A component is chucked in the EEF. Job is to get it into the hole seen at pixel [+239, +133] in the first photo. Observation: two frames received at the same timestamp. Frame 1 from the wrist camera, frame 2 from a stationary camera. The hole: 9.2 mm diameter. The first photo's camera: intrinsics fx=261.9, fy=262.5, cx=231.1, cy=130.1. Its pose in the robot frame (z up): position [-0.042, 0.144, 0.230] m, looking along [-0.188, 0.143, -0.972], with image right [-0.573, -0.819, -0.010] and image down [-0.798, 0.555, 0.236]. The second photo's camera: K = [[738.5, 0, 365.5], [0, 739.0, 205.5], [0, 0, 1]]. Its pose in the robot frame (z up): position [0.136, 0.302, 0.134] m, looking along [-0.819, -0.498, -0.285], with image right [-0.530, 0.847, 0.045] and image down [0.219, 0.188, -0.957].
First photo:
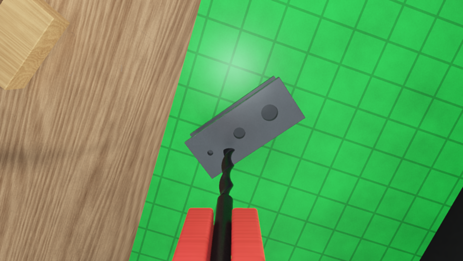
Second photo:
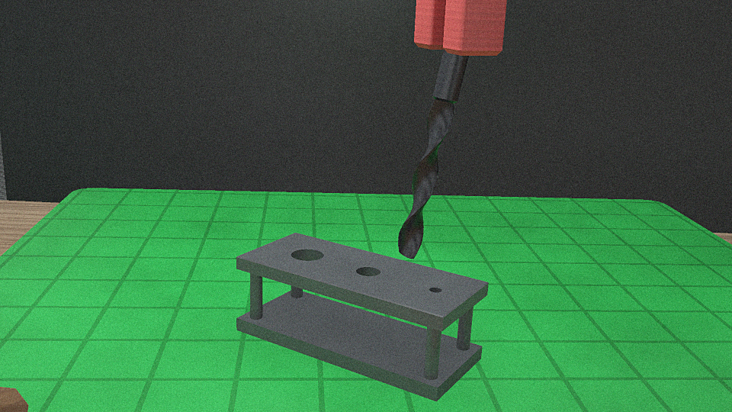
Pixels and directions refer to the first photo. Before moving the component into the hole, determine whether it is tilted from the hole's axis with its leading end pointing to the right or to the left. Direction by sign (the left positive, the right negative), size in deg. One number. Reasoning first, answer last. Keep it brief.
Leading end at (229,150)
50 mm back along its center line: (225,191)
If it were straight, that would be at (227,177)
The difference has a component of 1.7 px to the left
At about 1.72 px/mm, that's 1.7 / 1.72 = 1.0 mm
Its rear end leans asin(1.0 / 50) = 1° that way, so its leading end points to the right
Answer: -1
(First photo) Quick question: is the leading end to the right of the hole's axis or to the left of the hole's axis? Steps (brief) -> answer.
Leading end at (229,150), hole at (239,133)
Gap along the axis ≈ 8.3 mm
Pushed straight in, it lands at (229,147)
Its miss has a component of 10.1 px to the left
Scale that way ≈ 1.27 px/mm
Offset = 10.1 / 1.27 = 8.0 mm
Answer: left
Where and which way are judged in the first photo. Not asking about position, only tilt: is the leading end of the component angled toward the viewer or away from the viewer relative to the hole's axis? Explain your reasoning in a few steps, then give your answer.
Leading end at (229,150)
50 mm back along its center line: (225,191)
If it were straight, that would be at (227,177)
The difference has a component of 14.5 px away from the viewer
At about 1.59 px/mm, that's 14.5 / 1.59 = 9.1 mm
Its rear end leans asin(9.1 / 50) = 10° that way, so its leading end points toward the viewer
Answer: toward
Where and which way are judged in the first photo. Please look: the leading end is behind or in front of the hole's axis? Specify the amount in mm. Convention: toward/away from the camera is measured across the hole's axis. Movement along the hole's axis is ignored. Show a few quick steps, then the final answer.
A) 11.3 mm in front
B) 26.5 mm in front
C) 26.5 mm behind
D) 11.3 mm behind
The first photo: leading end at (229,150), hole at (239,133)
The second photo: leading end at (406,254), hole at (368,271)
Let g be the gap along the axis, d the offset away from the first photo's camera, and s the offset to the right in the first photo
s ≈ -7.9 mm
In the first photo it looks 12.4 mm out along the axis: 0.25 g + 0.97 d + 0.08 s = 12.4
In the second photo it looks 6.8 mm out along the axis: 0.93 g + 0.15 d + 0.34 s = 6.8
Solving: g = 8.4 mm, d = 11.3 mm
Answer: D
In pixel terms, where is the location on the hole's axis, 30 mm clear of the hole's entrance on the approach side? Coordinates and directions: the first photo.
(240,144)
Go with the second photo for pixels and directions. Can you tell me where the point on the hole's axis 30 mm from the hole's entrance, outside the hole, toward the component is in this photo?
(372,194)
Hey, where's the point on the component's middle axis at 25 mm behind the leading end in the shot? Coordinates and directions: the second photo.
(422,189)
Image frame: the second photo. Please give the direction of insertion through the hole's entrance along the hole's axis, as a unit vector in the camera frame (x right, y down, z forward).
[-0.04, 0.96, 0.29]
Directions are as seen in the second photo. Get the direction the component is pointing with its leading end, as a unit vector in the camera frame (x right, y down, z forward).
[-0.22, 0.95, 0.23]
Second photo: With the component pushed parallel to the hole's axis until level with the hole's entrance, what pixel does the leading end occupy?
(404,275)
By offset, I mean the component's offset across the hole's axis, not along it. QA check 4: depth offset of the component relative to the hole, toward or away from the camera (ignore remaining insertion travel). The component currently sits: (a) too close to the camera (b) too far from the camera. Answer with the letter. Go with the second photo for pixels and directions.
a
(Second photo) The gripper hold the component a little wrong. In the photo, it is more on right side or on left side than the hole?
Right side
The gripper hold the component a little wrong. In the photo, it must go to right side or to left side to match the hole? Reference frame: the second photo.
Left side
